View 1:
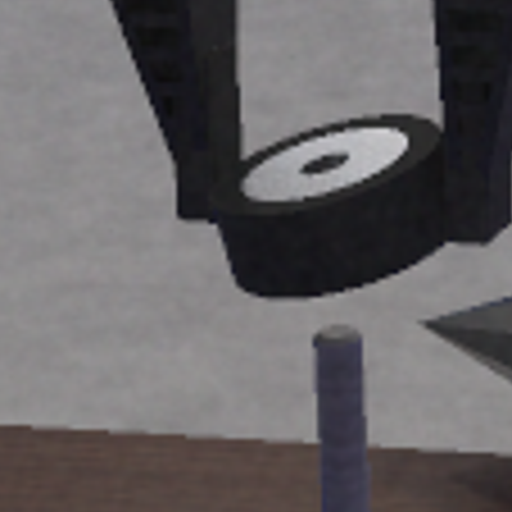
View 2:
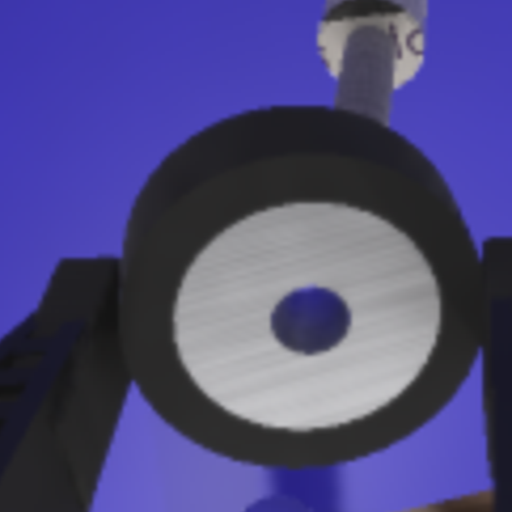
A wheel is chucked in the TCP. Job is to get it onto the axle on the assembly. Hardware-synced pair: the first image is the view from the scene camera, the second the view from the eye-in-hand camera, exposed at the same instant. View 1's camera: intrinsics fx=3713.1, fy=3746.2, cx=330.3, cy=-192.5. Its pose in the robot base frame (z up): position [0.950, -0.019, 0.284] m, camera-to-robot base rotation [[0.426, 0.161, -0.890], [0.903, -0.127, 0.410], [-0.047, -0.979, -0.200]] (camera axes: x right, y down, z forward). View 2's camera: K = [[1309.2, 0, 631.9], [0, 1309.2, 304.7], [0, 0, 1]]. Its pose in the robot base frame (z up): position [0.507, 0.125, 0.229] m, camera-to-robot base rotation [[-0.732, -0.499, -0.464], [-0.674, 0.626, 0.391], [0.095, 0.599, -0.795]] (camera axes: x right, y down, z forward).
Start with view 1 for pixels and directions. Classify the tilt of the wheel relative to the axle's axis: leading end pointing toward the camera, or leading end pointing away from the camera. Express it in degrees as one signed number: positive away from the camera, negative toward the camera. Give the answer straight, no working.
2

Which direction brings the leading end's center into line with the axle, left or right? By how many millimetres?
left, 2 mm

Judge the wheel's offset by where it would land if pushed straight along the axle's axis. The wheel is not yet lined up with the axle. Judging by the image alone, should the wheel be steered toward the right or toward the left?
Toward the left

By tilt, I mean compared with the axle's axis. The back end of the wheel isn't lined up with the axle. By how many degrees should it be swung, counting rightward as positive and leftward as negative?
+13°

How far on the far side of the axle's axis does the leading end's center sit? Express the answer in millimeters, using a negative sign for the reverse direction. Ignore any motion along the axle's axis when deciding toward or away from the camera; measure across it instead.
-4

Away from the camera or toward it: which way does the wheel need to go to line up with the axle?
away
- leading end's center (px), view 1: [350, 248]
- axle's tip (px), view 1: [337, 331]
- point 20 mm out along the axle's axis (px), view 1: [331, 202]
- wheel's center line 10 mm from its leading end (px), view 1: [331, 186]
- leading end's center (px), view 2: [299, 258]
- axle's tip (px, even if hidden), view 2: [348, 206]
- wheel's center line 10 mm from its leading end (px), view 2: [307, 303]
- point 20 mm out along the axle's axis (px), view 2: [333, 309]
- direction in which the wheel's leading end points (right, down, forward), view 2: [-0.29, -0.48, 0.83]
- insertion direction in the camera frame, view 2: [-0.10, -0.60, 0.79]
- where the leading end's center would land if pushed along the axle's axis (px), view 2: [312, 190]
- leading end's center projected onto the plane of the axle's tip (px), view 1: [354, 338]

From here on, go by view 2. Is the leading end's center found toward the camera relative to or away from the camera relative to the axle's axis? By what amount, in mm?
toward, 1 mm

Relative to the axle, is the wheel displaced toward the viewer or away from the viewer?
Toward the viewer
